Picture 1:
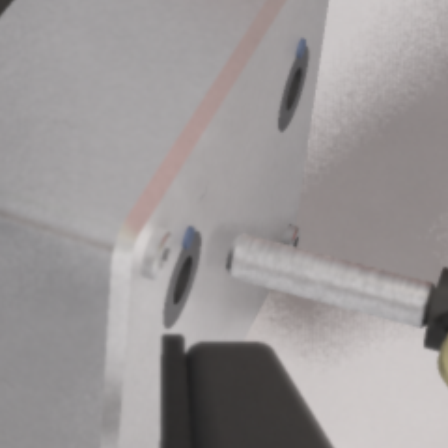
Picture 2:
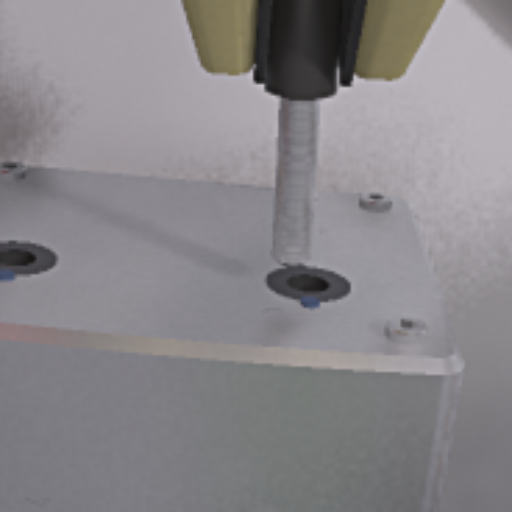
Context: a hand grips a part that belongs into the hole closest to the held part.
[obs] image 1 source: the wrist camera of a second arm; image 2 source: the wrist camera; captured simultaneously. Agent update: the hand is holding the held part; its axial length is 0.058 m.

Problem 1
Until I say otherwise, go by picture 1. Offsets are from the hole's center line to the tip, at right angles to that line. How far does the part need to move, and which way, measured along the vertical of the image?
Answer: 3.4 mm toward the bottom

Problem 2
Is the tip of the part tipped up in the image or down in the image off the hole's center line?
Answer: down

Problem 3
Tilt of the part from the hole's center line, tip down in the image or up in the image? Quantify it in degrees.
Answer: 3° down
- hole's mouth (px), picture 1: (182, 280)
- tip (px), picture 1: (231, 254)
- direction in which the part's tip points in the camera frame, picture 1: [-0.94, -0.24, 0.24]
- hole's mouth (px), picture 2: (308, 283)
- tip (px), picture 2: (291, 261)
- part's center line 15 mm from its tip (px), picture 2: (299, 119)
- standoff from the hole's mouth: 3.5 mm
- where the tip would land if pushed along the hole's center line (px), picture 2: (288, 292)
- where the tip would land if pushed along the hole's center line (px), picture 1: (193, 242)
